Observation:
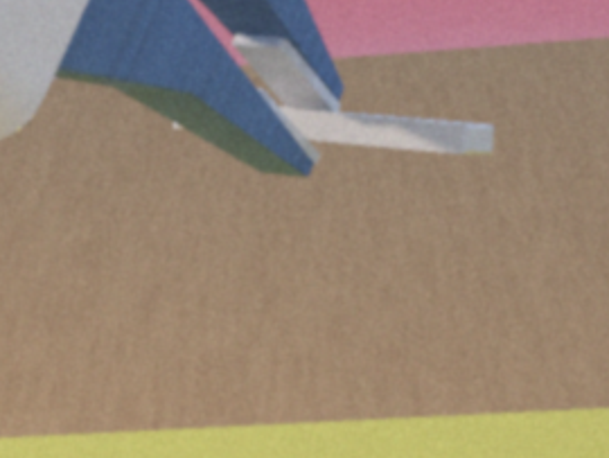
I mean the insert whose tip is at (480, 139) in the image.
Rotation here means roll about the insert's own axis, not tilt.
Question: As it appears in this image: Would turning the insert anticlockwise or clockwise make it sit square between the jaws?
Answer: Clockwise
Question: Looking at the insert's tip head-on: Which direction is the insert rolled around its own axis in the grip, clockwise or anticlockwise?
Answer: Anticlockwise
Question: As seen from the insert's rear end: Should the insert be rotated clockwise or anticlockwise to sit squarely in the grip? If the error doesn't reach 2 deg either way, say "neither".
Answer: Anticlockwise
